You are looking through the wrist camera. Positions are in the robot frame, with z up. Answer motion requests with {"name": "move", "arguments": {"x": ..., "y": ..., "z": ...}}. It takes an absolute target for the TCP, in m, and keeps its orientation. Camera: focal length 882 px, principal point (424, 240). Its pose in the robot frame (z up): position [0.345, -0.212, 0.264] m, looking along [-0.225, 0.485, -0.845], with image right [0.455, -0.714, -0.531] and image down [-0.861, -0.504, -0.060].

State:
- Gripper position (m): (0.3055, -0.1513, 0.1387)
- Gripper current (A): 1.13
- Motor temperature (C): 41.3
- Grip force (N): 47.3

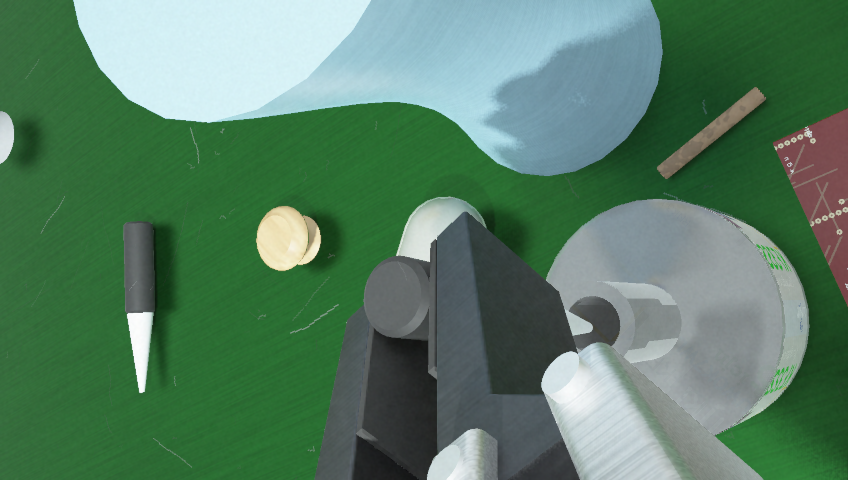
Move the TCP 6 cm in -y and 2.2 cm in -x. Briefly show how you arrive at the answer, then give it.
Now at (0.3055, -0.1513, 0.1387)
Move by (-0.0220, -0.0600, 0.0000)
x: 0.3055 - 0.0220 = 0.2835
y: -0.1513 - 0.0600 = -0.2113
z: 0.1387 + 0.0000 = 0.1387
Answer: {"name": "move", "arguments": {"x": 0.2835, "y": -0.2113, "z": 0.1387}}

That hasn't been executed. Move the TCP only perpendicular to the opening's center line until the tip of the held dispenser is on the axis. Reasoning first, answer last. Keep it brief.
Now at (0.3055, -0.1513, 0.1387)
Move by (0.0006, 0.0001, 0.0000)
x: 0.3055 + 0.0006 = 0.3061
y: -0.1513 + 0.0001 = -0.1512
z: 0.1387 + 0.0000 = 0.1387
Answer: {"name": "move", "arguments": {"x": 0.3061, "y": -0.1512, "z": 0.1387}}

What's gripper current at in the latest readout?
1.13 A
